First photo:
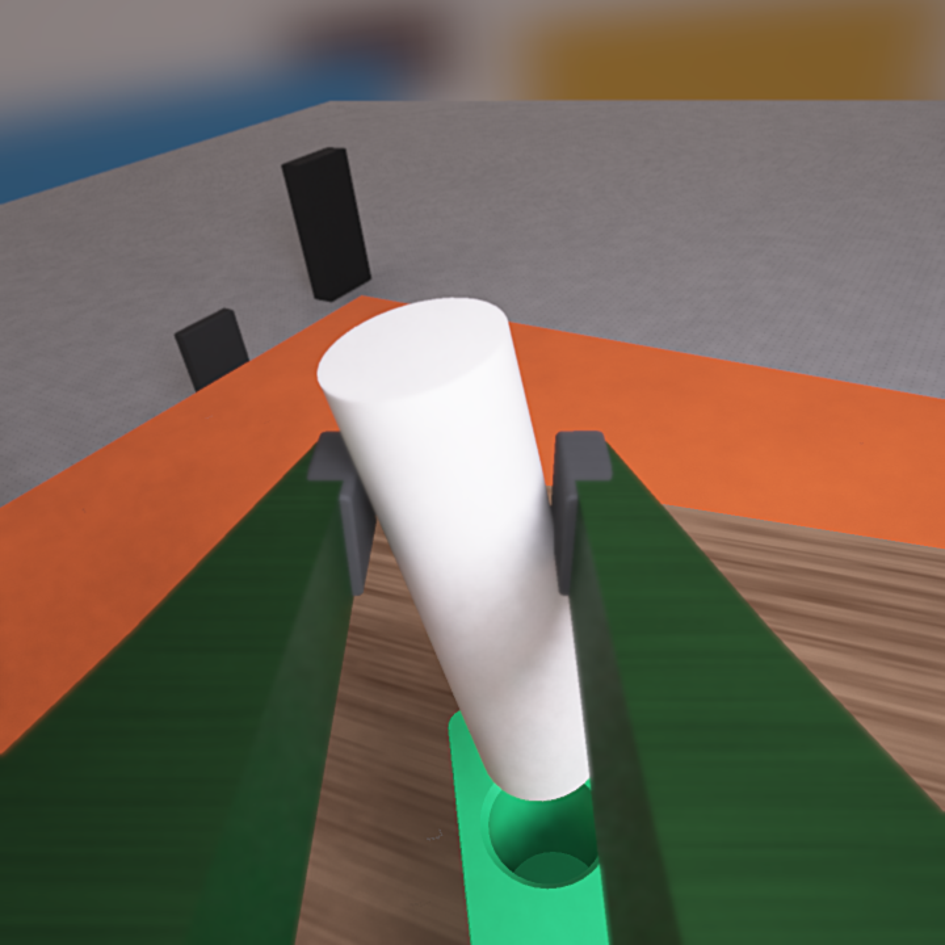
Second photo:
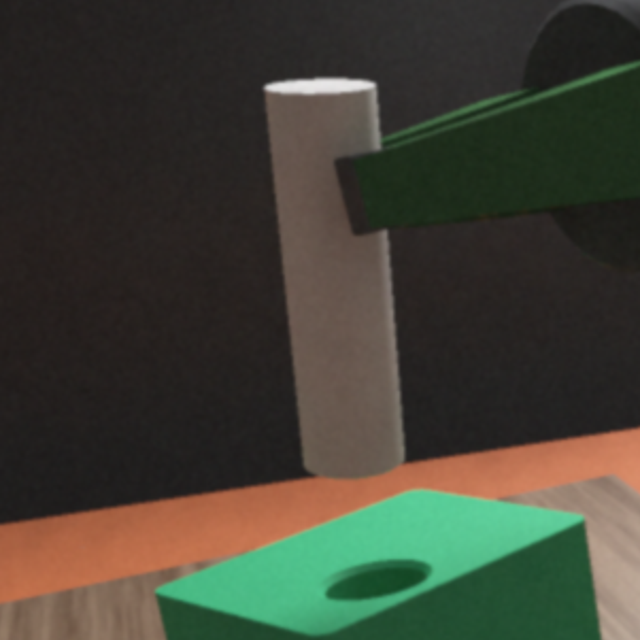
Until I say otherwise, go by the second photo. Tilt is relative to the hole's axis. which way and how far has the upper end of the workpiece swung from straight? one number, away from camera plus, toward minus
-5°

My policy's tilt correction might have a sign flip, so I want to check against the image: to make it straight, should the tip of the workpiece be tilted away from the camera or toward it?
The tip should be tilted toward the camera.

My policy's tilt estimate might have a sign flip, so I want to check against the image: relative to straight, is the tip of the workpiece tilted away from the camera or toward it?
The tip is tilted away from the camera.

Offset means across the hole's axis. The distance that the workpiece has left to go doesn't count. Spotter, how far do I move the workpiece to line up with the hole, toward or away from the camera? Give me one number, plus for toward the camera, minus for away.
+1.3 mm

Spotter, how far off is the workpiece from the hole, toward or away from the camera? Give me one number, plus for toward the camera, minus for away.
-1.3 mm

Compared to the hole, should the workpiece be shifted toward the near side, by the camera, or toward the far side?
Toward the near side, 1.3 mm.

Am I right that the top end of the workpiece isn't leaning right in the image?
No
